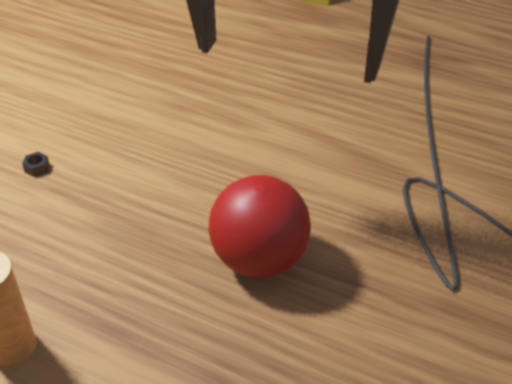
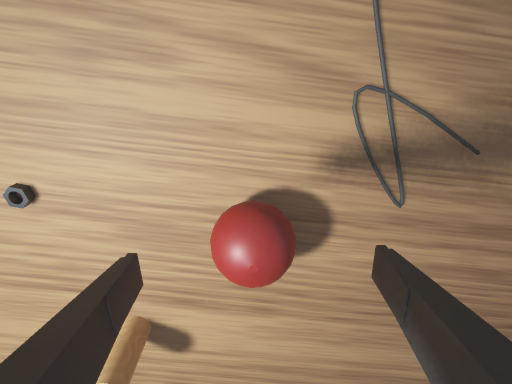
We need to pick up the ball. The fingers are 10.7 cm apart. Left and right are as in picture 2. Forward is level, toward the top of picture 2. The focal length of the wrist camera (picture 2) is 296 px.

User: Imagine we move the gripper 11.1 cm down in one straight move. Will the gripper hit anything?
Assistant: No
